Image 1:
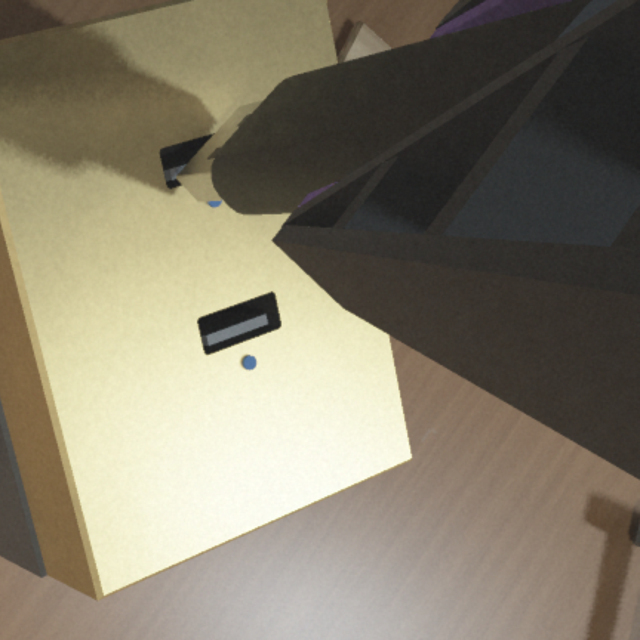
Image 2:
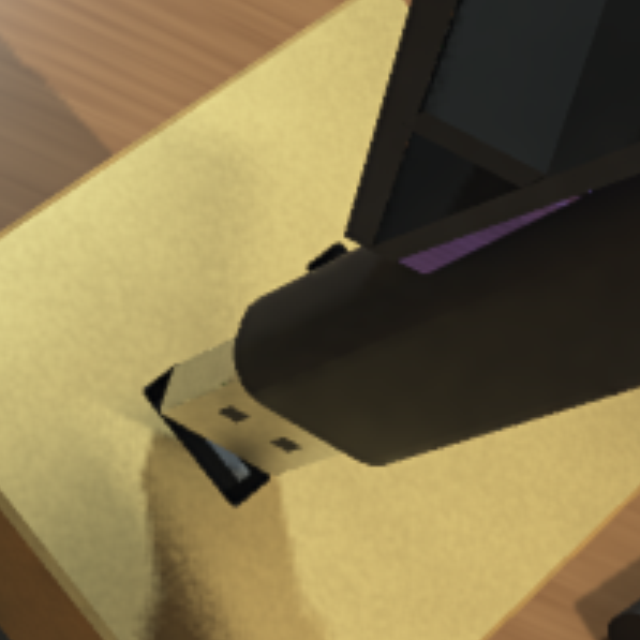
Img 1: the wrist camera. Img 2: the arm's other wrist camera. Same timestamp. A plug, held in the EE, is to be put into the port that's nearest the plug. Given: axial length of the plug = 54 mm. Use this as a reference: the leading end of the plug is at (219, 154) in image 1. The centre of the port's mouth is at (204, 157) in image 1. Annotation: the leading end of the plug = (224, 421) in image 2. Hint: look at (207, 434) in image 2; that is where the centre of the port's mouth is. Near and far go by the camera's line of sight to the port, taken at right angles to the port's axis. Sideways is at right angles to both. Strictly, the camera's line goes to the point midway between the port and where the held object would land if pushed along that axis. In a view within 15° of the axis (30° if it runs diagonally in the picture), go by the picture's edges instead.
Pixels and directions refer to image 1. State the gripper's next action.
Tilt the plug's rear end 10 degrees further from the camera, pivoting on its tip. Twist it 31 degrees clockwise, as seen from its rear end. Then guide it straight in.
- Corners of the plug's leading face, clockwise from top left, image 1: (239, 104), (263, 131), (198, 203), (174, 177)
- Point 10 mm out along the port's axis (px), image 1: (257, 146)
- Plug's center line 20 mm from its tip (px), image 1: (312, 139)
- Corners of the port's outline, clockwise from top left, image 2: (139, 390), (180, 360), (273, 477), (234, 510)
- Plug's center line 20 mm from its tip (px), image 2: (396, 353)
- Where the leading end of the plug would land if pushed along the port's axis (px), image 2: (207, 434)
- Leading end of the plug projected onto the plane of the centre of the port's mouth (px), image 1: (204, 157)
